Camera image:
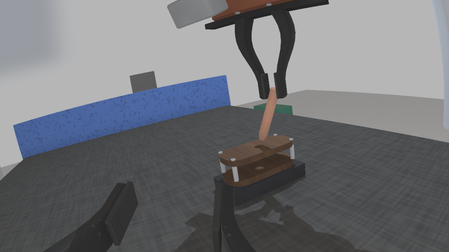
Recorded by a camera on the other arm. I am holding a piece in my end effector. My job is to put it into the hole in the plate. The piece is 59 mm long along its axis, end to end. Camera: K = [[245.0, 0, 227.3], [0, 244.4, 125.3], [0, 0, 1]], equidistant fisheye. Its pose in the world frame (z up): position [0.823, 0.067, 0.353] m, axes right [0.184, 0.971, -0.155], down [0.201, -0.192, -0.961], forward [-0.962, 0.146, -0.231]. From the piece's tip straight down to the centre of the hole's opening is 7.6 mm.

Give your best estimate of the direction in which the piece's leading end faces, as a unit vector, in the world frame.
[-0.29, -0.27, -0.92]
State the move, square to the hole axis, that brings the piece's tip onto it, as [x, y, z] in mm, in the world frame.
[-1.2, -3.7, 0.0]
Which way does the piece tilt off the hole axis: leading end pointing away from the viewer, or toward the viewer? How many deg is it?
12 degrees away
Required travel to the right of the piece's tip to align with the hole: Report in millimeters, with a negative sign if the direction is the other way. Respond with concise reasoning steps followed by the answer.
Leading end at [261, 139], hole at [259, 146]
Gap along the axis ≈ 7.6 mm
Pushed straight in, it lands at [262, 145]
Its miss has a component of 3.6 px to the right
Scale that way ≈ 0.91 px/mm
Offset = 3.6 / 0.91 = 4.0 mm
Answer: -4.0
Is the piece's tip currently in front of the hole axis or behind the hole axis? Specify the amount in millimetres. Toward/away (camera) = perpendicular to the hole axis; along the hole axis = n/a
Can't tell exactly from this view: probably between 6.0 mm in front and 8.0 mm behind. A closer look or another angle would help.
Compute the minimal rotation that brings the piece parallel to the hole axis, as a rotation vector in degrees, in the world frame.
[16, -17, 0]
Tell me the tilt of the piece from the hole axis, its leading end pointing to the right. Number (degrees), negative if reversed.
-20
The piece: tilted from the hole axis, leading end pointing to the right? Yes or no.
No
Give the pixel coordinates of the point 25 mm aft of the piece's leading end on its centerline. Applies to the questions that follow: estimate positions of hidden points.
[267, 118]
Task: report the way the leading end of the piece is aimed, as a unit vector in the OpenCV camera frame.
[-0.17, 0.88, 0.45]
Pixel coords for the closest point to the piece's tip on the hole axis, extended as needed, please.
[258, 139]
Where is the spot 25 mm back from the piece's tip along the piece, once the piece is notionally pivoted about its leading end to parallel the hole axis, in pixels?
[258, 116]
